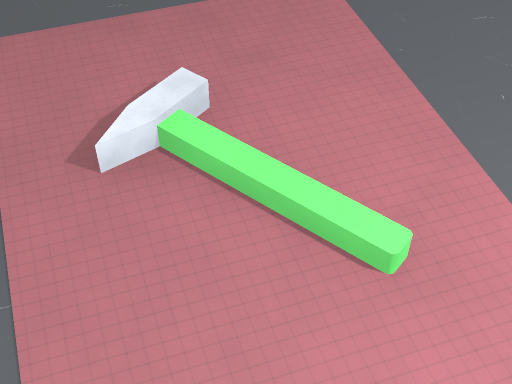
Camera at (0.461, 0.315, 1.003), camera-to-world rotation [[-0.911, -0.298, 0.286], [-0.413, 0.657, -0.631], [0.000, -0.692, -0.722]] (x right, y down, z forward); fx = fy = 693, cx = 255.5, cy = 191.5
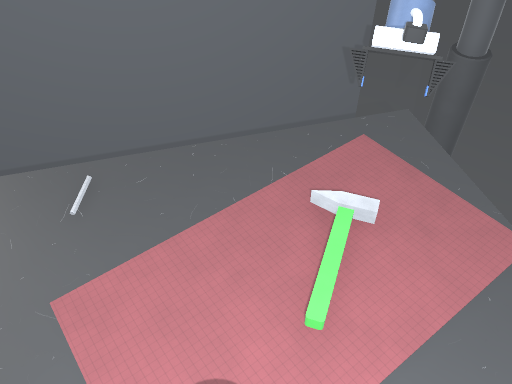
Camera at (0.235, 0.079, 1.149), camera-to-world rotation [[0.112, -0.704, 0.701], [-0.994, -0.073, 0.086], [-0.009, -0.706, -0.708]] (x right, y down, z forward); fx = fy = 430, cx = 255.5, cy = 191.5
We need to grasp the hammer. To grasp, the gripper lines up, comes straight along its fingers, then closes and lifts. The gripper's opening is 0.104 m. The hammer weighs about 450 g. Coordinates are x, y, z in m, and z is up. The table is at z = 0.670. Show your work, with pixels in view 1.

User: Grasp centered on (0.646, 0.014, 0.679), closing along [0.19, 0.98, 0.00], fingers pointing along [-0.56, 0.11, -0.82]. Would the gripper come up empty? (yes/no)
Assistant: Open fingertips: (140, 195) and (236, 111)
Their height above the table: 0.009 m
Way in: clear.
The fingers overlap it by 0.018 m from their tips.
Width at the pads: 0.024 m
Once gripped, the pads press on it head-on.
Weight: about 450 g
Center of mass: (171, 121)
The pads can hold that.
Answer: no
